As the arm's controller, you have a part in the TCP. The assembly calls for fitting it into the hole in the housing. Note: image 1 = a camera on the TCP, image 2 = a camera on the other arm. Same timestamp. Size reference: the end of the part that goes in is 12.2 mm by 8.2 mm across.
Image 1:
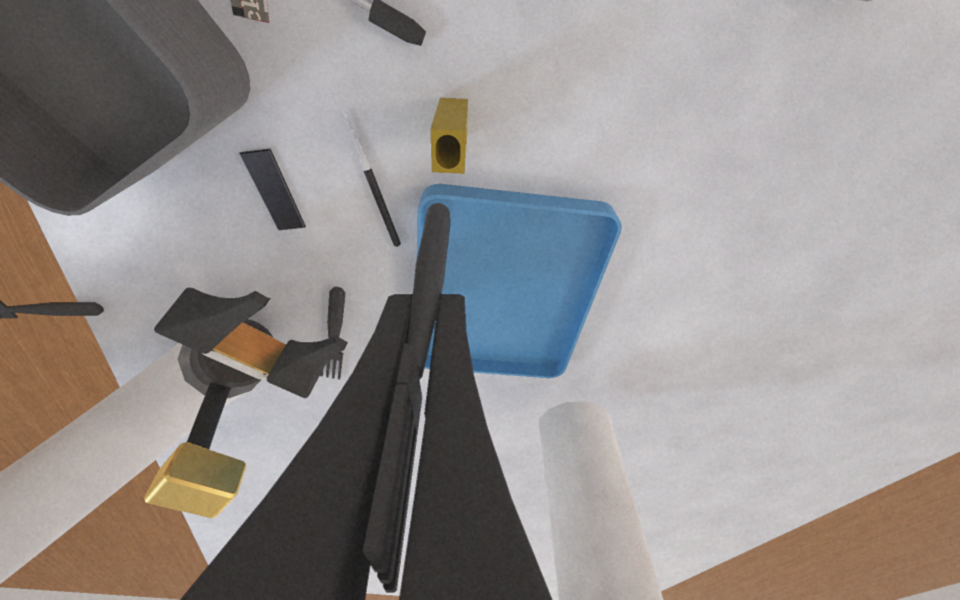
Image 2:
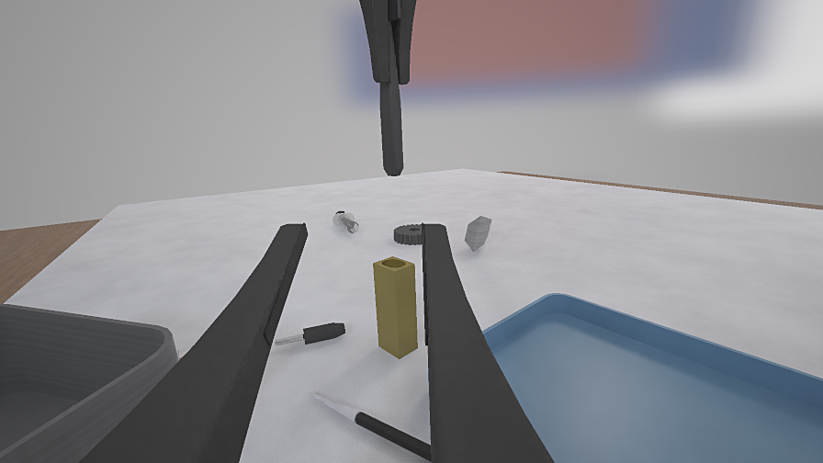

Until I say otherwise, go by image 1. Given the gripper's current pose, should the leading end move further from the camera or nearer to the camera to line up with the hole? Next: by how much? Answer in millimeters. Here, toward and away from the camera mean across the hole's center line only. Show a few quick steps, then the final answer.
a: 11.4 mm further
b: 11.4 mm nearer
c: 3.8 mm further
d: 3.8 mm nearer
Image 1: leading end at [439, 213], hole at [448, 152]
Image 2: leading end at [393, 175], hole at [393, 263]
Let g be the gap along the axis, d the offset away from image 1's camera, and s the offset to the right in image 1
s ≈ 0.7 mm
In image 1 it looks 21.2 mm out along the axis: 0.34 g + 0.94 d - 0.01 s = 21.2
In image 2 it looks 47.3 mm out along the axis: 0.93 g - 0.31 d + 0.18 s = 47.3
Solving: g = 52.0 mm, d = 3.8 mm
Answer: d
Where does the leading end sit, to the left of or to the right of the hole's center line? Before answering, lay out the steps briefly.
Leading end at [439, 213], hole at [448, 152]
Gap along the axis ≈ 51.8 mm
Pushed straight in, it lands at [448, 160]
Its miss has a component of 1.6 px to the right
Scale that way ≈ 2.18 px/mm
Offset = 1.6 / 2.18 = 0.7 mm
Answer: Right
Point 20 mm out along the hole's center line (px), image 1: [445, 169]
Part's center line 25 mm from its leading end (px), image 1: [433, 250]
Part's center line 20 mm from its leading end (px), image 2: [391, 137]
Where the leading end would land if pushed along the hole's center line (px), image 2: [398, 264]
